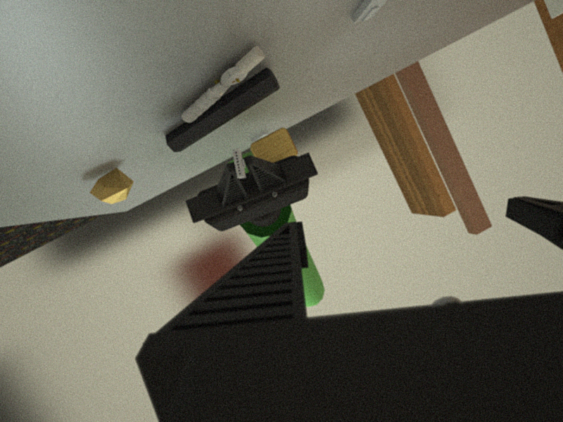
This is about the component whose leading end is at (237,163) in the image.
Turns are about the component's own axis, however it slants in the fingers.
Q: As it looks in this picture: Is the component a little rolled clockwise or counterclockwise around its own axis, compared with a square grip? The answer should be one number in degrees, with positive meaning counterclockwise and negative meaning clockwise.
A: -11.9
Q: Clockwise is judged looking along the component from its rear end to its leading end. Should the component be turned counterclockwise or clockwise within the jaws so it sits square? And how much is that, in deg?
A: 11.9° clockwise
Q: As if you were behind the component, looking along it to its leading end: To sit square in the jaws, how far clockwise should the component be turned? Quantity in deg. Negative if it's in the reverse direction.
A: 11.9
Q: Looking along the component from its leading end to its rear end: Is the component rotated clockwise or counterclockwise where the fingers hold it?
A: Clockwise
